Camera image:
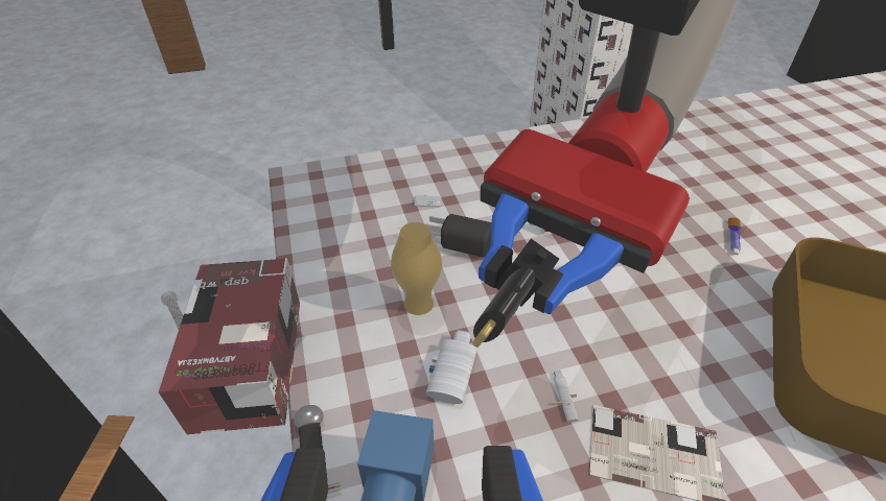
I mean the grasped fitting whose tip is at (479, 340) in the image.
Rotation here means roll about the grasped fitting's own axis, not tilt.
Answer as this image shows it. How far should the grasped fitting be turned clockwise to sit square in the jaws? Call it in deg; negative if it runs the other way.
-18
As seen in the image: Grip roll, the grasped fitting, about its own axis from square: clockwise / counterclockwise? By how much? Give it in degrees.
Clockwise, 18°
